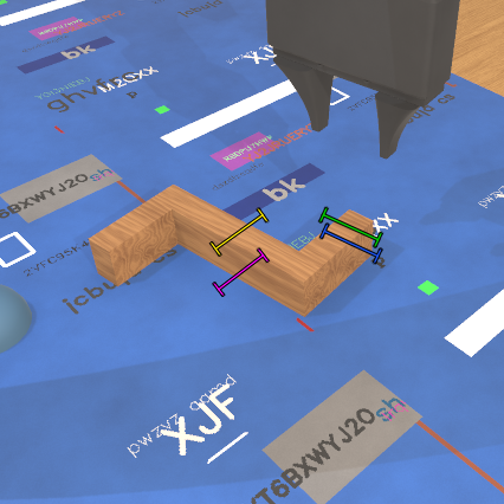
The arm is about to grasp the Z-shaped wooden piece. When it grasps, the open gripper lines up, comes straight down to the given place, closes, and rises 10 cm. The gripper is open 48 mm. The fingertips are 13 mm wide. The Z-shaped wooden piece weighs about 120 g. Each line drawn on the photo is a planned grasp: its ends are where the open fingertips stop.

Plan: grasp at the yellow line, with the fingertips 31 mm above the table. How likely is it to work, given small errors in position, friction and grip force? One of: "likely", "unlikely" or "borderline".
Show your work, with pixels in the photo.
Open fingertips: [215, 248] and [262, 215]
Way in: clear.
The fingers overlap it by 3 mm from their tips.
Width at the pads: 21 mm
Once gripped, the pads press on it head-on.
Weight: about 120 g
Center of mass: [235, 247], 2 mm horizontally from the middle of where it's gripped
The pads can hold that.
Answer: likely
